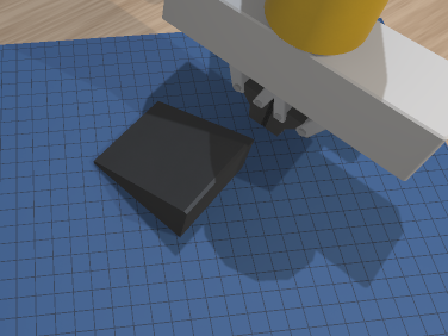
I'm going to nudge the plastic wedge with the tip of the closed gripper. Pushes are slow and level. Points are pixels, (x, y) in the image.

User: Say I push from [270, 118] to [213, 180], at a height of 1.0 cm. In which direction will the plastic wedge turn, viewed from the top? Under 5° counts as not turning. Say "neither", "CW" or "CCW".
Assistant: CW
